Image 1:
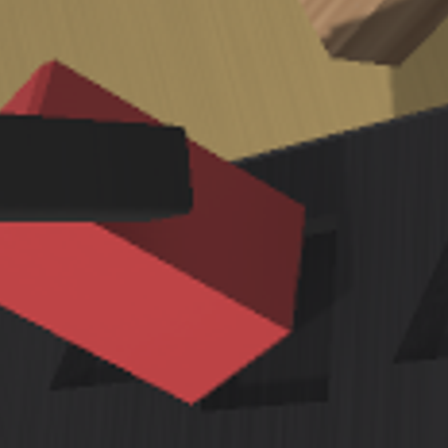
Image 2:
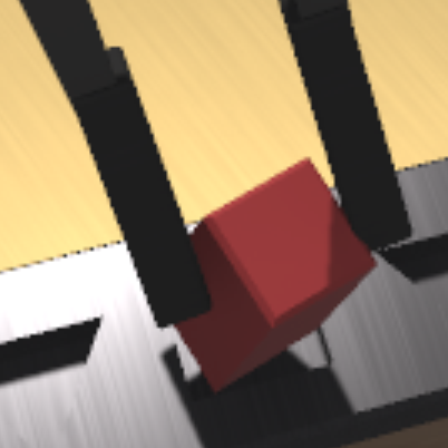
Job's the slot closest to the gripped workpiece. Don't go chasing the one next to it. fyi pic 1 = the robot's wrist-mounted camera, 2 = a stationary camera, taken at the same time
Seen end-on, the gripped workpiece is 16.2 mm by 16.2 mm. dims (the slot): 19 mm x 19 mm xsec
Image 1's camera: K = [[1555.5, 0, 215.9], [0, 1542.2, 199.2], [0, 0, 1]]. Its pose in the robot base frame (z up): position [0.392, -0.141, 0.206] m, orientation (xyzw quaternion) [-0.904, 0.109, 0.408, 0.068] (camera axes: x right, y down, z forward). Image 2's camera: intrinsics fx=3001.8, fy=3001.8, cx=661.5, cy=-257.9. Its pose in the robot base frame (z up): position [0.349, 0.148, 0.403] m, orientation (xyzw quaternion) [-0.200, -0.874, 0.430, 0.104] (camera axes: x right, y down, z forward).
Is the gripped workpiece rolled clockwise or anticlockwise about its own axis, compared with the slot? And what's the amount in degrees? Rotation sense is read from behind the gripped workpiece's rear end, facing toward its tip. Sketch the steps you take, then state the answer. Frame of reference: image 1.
Across its tip, its midline runs from [246, 365] to [262, 255]
Matched to the slot, that would run from [231, 373] to [276, 246]
So it's rolled about 20° anticlockwise
So: 20° anticlockwise
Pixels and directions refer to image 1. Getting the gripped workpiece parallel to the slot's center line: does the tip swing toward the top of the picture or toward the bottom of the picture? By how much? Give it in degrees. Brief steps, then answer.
Tip at [254, 308]
10 mm back along its center line: [173, 263]
If it were straight, that would be at [178, 290]
The difference has a component of 25.0 px toward the top of the picture
At about 10.2 px/mm, that's 25.0 / 10.2 = 2.5 mm
Its rear end leans asin(2.5 / 10) = 14° that way, so its tip points toward the bottom of the picture
So: 14° up
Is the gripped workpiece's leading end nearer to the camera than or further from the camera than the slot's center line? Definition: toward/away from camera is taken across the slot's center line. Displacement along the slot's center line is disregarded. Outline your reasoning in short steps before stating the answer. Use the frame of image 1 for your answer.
Image 1: tip at [254, 308], slot at [267, 315]
Image 2: tip at [231, 311], slot at [245, 321]
Let g be the gap along the axis, d the offset away from image 1's camera, and s the offset downward in image 1
s ≈ -0.3 mm
In image 1 it looks 1.4 mm out along the axis: 0.75 g + 0.66 d = 1.4
In image 2 it looks -1.7 mm across the axis (right is positive): 1.0 d + 0.05 s = -1.7
Solving: g = 3.3 mm, d = -1.7 mm
So: nearer
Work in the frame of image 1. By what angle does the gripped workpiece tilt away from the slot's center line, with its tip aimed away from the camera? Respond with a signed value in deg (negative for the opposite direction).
-16
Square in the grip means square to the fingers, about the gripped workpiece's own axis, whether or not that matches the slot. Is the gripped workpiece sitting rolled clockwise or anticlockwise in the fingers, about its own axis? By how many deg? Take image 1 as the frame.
14° anticlockwise
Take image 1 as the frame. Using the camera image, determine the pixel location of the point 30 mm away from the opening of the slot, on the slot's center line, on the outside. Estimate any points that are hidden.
[24, 256]
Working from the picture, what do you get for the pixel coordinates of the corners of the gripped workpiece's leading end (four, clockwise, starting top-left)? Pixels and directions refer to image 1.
[221, 287], [305, 220], [291, 332], [203, 397]
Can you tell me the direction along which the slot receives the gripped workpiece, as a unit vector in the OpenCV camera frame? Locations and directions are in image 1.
[0.75, 0.22, 0.62]
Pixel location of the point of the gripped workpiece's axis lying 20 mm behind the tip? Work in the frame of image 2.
[269, 266]
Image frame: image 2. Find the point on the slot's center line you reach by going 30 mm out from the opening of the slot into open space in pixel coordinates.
[238, 197]
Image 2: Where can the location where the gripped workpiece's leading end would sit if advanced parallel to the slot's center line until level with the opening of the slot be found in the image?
[232, 324]
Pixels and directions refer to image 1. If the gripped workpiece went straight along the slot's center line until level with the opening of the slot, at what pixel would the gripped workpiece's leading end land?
[278, 314]
